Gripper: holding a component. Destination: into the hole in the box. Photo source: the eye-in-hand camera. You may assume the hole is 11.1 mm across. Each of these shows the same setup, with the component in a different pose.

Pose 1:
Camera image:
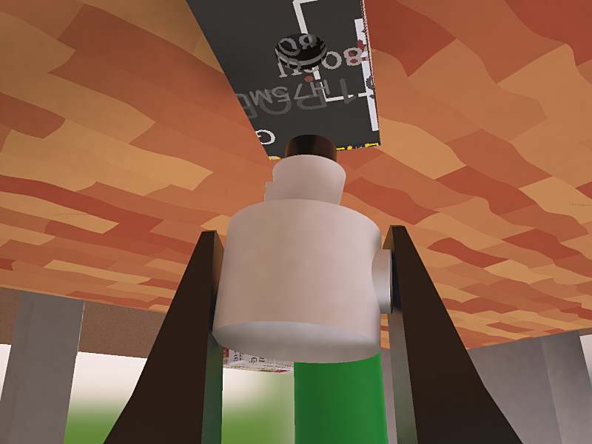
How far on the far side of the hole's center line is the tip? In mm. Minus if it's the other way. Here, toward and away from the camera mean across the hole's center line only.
-1.3
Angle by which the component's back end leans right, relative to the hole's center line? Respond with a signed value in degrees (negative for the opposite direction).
-6
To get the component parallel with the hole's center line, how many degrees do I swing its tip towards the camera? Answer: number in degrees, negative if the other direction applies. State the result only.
2
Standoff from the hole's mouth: 24.8 mm

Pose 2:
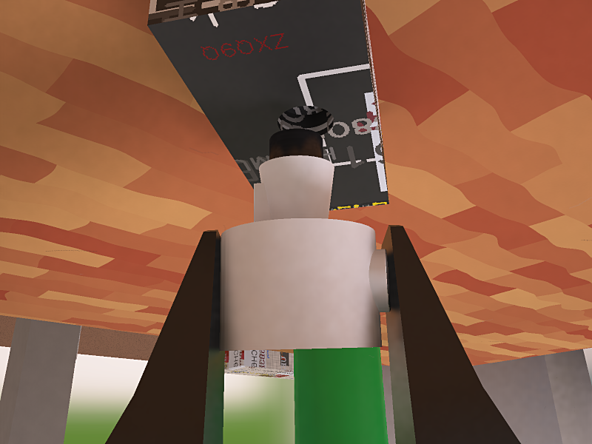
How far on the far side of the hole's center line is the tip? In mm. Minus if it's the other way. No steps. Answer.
-4.5
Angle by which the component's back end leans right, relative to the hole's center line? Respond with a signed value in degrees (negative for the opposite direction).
0
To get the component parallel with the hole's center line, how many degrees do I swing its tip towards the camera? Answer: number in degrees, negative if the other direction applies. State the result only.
-10
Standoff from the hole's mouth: 6.5 mm

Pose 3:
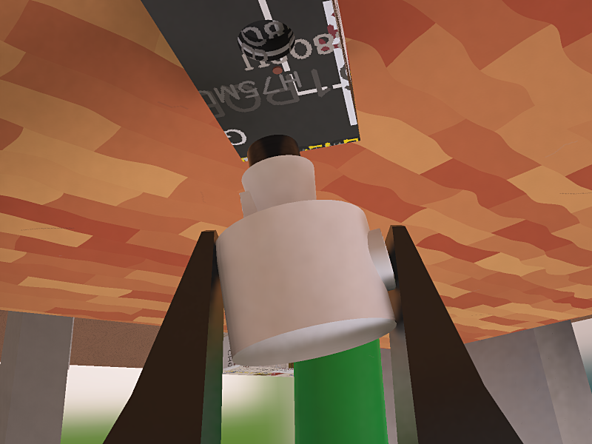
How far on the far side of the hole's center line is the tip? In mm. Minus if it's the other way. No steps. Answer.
7.0
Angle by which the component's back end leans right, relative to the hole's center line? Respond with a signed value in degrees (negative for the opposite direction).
7
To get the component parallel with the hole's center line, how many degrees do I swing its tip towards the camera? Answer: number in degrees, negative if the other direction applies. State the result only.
0
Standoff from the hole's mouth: 19.9 mm

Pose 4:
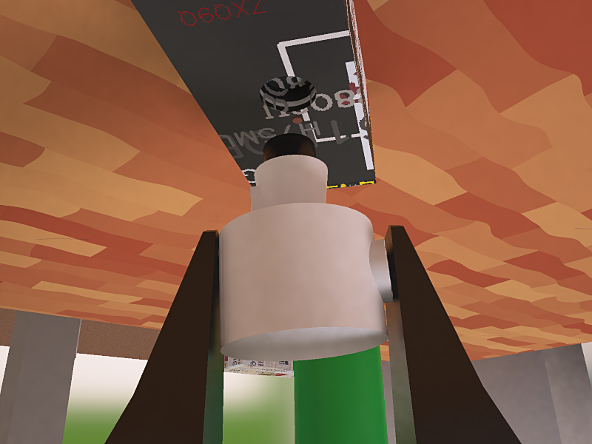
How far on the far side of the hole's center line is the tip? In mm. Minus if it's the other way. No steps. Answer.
1.6
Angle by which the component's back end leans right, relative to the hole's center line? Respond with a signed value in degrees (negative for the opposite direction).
3
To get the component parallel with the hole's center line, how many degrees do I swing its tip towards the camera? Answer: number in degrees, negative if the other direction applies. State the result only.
0
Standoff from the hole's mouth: 10.9 mm

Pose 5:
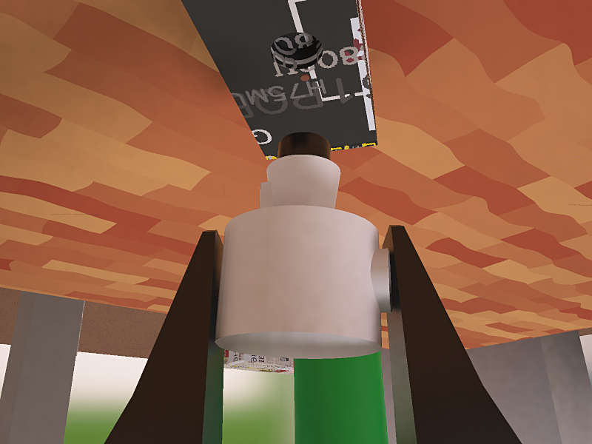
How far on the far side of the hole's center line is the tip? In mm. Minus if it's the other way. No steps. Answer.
-2.2
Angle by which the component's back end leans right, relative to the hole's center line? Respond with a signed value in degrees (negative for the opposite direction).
-3
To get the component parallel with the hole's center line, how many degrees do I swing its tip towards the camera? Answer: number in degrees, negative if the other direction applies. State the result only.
-2
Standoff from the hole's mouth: 24.6 mm

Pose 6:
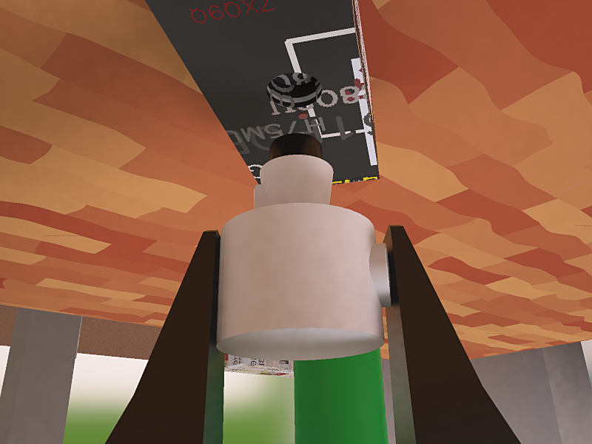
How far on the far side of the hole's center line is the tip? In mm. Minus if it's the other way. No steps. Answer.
0.0
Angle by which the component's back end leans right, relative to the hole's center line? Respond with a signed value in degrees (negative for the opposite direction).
0
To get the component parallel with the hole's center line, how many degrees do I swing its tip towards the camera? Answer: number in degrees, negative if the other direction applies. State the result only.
0
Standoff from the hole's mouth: 13.1 mm

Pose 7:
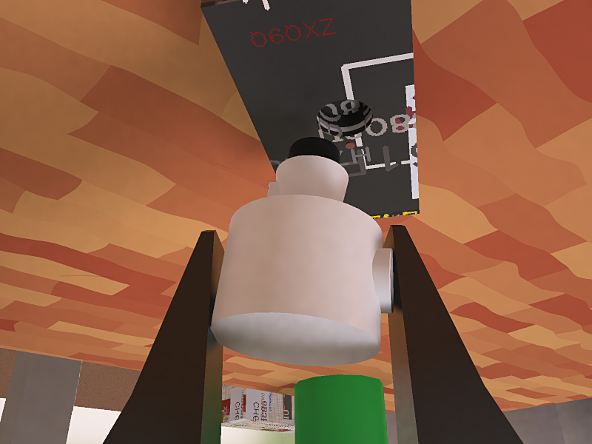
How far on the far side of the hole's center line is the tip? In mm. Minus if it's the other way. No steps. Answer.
0.6
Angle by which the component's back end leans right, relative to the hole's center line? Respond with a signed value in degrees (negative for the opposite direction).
-6
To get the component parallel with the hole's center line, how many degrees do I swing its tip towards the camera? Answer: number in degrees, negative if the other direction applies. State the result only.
1
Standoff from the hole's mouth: 7.3 mm

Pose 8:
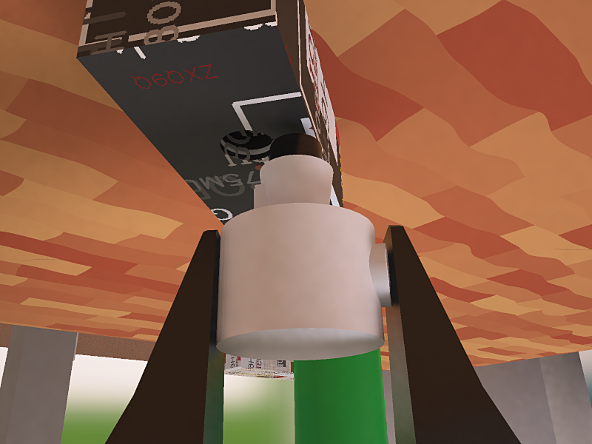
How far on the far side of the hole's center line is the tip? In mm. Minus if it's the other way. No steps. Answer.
-5.2
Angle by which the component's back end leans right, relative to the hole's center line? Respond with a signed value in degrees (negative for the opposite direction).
0
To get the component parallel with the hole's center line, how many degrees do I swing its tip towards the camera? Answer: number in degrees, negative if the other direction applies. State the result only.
0
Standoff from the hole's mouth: 3.4 mm
